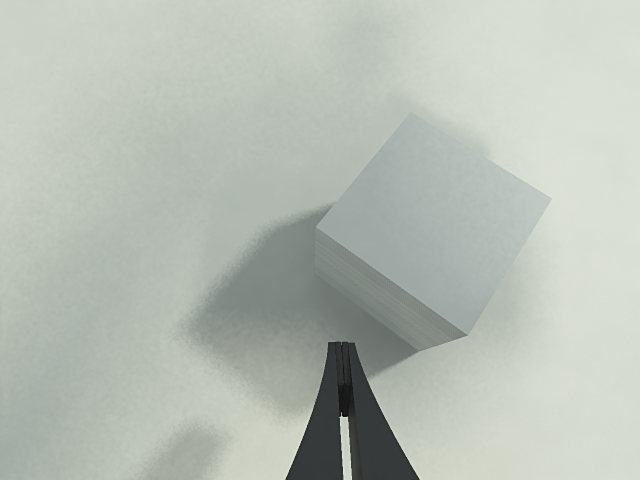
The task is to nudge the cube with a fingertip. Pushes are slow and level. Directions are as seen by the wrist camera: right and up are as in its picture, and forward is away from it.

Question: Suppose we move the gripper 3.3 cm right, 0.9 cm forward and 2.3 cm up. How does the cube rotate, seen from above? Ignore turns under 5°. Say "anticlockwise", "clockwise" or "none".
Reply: anticlockwise

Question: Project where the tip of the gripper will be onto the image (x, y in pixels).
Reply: (430, 284)

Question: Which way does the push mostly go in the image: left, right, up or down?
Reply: right
